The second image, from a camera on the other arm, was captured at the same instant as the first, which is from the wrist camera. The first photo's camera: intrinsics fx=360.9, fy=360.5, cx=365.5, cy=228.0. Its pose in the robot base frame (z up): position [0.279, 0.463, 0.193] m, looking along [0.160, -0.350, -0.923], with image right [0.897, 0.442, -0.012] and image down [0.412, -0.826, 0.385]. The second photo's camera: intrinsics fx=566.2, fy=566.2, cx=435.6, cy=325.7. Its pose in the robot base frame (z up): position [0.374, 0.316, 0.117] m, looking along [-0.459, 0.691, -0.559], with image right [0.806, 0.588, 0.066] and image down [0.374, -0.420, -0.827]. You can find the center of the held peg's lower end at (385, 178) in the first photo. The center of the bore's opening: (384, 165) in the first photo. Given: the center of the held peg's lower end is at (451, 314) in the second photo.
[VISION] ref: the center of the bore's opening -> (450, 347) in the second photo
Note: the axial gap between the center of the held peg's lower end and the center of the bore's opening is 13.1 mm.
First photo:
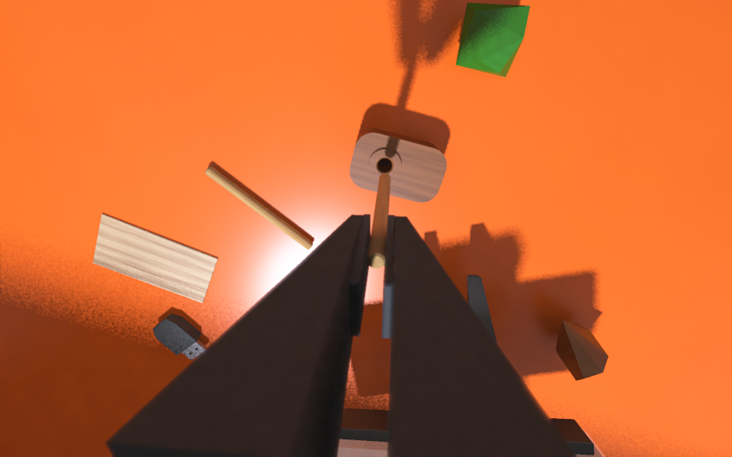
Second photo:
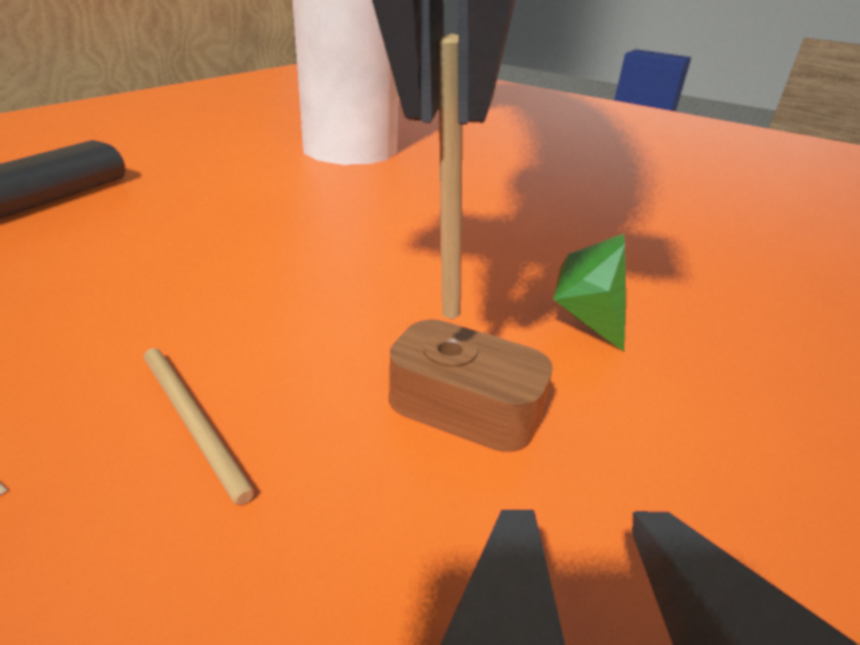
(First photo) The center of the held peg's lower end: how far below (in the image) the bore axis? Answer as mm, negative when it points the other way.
+2.7

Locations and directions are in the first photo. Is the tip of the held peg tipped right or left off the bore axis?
right

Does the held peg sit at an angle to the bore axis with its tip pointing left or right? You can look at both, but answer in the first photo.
right

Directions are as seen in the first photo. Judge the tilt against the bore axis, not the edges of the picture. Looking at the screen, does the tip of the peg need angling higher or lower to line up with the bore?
Lower
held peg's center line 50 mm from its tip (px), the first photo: (379, 229)
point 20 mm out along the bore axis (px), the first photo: (386, 176)
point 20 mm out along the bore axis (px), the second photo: (456, 288)
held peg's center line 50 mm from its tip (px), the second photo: (450, 135)
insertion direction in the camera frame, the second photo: [-0.07, 0.83, 0.56]
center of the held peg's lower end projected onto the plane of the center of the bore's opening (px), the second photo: (447, 352)
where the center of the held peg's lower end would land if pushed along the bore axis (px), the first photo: (384, 171)

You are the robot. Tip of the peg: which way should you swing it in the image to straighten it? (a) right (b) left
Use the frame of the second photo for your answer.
b

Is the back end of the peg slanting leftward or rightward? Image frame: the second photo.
It slants leftward.
